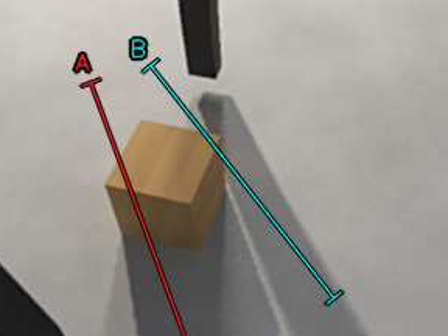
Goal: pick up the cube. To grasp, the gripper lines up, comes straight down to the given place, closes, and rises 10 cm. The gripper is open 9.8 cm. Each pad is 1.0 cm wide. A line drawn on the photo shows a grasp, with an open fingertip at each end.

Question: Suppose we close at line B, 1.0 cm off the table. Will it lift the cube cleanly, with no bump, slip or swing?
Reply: No
